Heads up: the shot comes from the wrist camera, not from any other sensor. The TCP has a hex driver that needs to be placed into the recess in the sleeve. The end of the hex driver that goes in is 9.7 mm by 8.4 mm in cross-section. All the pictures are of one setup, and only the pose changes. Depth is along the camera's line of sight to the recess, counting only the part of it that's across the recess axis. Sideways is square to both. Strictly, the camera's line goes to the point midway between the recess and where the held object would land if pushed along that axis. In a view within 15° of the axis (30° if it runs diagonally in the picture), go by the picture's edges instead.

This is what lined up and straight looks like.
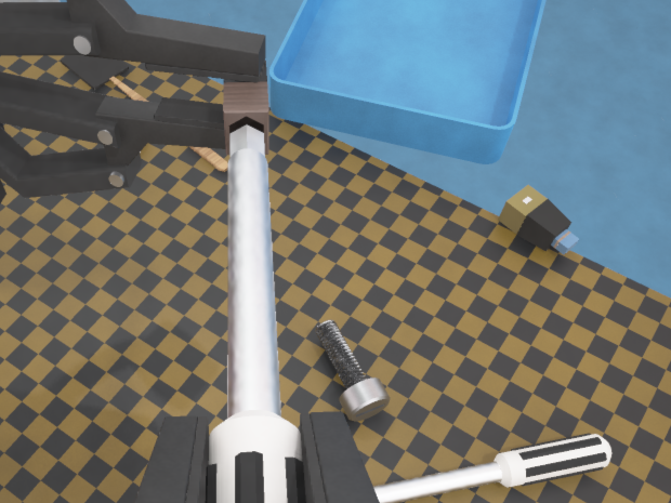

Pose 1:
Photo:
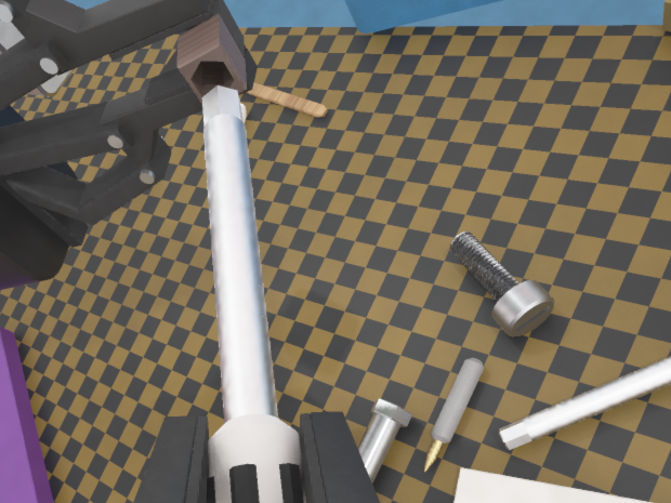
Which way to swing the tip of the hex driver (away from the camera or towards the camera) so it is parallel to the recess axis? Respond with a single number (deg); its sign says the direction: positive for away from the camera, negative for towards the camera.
+5
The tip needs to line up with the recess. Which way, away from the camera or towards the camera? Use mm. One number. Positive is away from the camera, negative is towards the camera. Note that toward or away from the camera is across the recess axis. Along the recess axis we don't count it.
-3.2
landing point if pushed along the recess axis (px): (221, 92)

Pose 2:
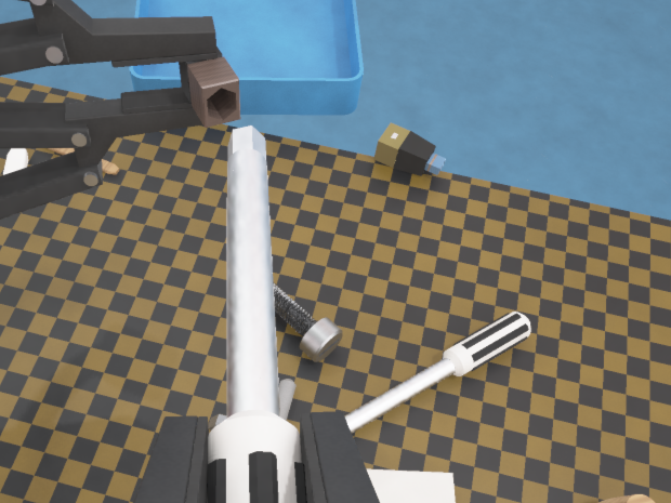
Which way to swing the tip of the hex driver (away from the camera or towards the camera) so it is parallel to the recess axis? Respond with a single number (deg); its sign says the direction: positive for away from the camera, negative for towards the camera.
-9
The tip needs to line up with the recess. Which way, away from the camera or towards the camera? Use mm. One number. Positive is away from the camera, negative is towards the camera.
+9.1
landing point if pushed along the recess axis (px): (207, 79)
